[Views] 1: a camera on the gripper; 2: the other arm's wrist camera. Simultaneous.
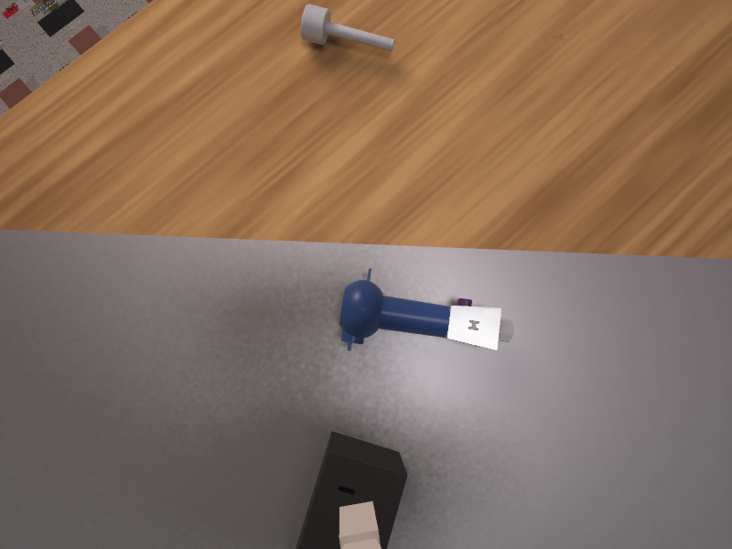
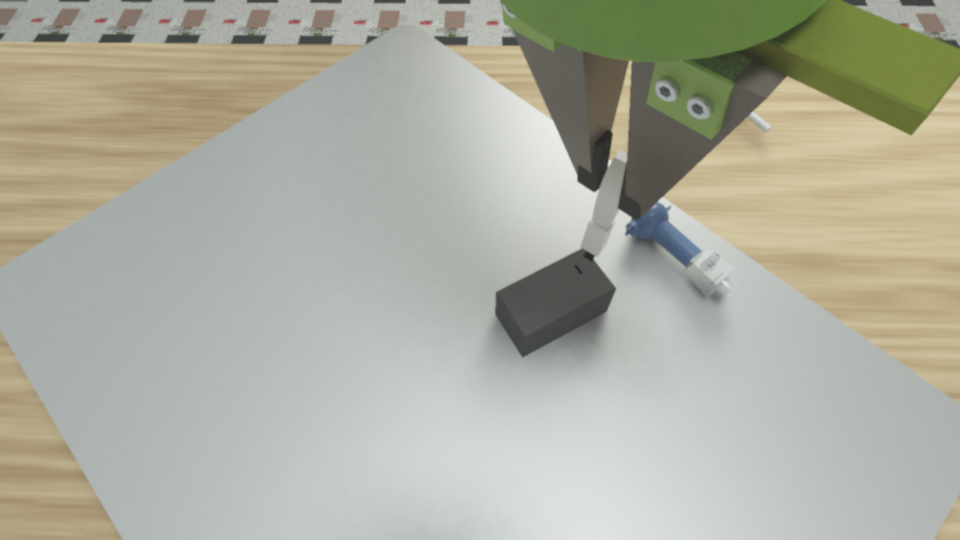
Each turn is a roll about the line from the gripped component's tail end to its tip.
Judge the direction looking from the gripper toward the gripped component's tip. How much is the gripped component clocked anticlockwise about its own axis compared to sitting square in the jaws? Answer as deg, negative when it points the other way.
9
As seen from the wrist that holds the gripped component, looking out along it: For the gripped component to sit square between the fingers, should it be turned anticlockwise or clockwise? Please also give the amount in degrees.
clockwise, 9 deg
